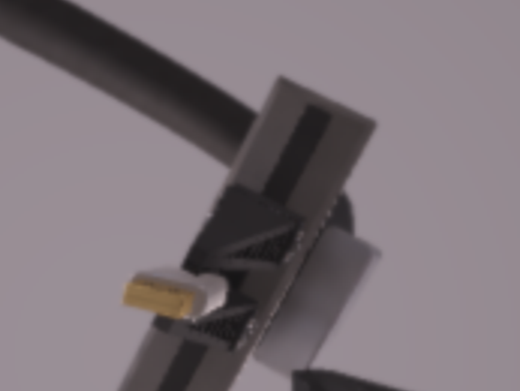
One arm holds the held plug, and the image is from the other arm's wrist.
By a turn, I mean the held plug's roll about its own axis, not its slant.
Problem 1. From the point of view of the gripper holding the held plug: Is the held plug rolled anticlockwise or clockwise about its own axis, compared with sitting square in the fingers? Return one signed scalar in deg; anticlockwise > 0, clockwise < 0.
-15.0
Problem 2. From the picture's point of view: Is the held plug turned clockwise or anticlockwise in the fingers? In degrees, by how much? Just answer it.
15.0° anticlockwise
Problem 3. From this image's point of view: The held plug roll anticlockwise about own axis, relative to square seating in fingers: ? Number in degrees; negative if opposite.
15.0
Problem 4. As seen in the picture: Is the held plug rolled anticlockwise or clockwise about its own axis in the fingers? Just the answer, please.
Anticlockwise
